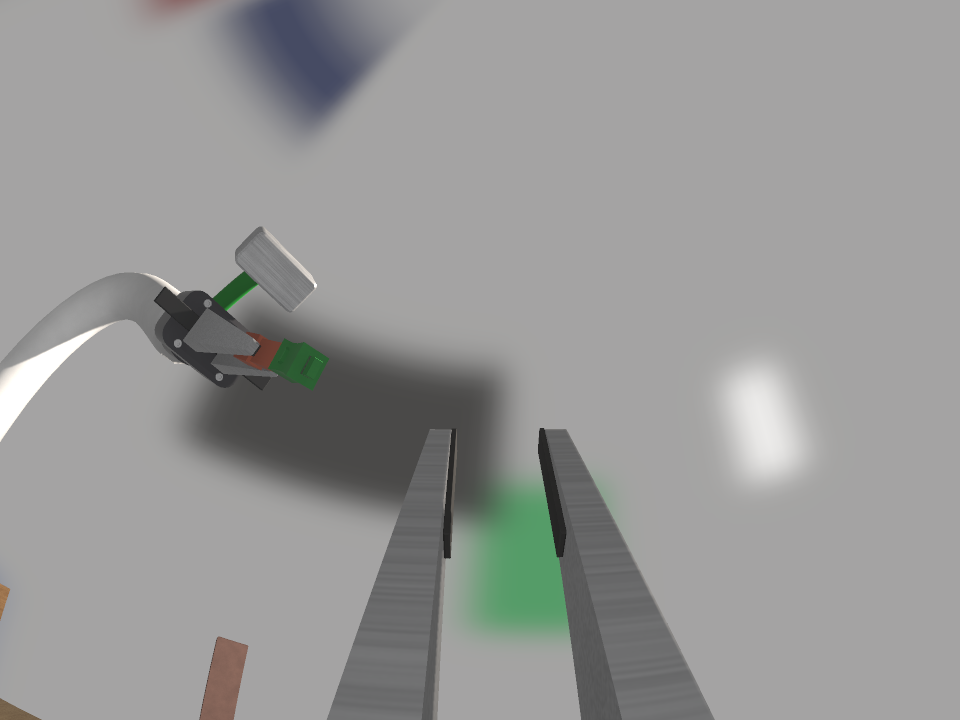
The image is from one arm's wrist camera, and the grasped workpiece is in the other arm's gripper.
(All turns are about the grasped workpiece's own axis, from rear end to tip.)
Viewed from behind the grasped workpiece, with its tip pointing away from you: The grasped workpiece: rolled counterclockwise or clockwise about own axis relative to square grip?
clockwise
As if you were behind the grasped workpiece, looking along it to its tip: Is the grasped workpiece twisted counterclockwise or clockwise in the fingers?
clockwise
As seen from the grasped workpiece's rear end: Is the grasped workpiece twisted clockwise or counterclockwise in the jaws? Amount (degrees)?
8 degrees clockwise
